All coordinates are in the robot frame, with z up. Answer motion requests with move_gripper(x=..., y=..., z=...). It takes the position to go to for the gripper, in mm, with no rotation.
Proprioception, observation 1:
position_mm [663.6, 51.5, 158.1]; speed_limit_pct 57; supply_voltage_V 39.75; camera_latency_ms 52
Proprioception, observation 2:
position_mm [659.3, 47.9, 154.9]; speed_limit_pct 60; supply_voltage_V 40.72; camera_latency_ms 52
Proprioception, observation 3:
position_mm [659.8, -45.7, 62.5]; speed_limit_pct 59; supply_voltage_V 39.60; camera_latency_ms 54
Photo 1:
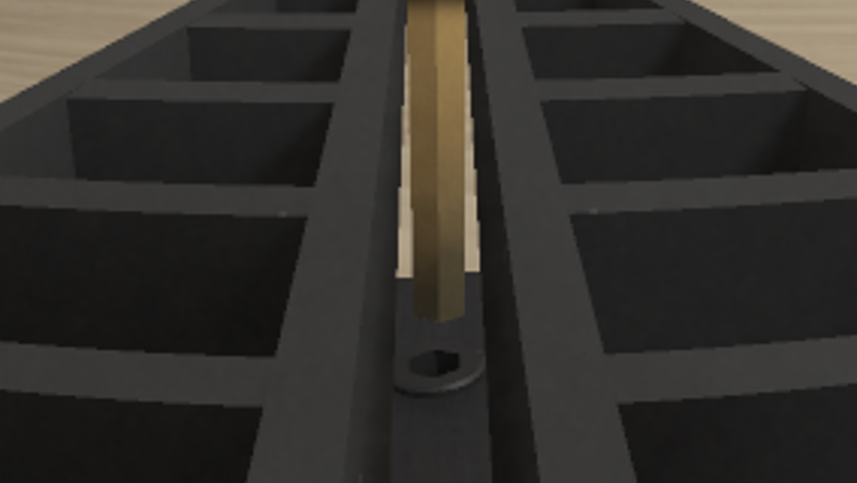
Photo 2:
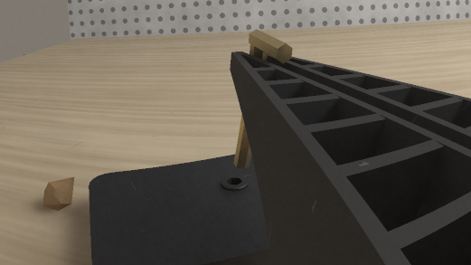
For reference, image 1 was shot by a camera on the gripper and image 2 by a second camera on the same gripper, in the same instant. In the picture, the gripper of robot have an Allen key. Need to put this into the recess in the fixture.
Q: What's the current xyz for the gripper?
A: [659.8, -45.7, 62.5]
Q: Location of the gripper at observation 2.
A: [659.3, 47.9, 154.9]
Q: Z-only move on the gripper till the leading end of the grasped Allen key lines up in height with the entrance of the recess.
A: move_gripper(x=659.8, y=-45.7, z=54.5)
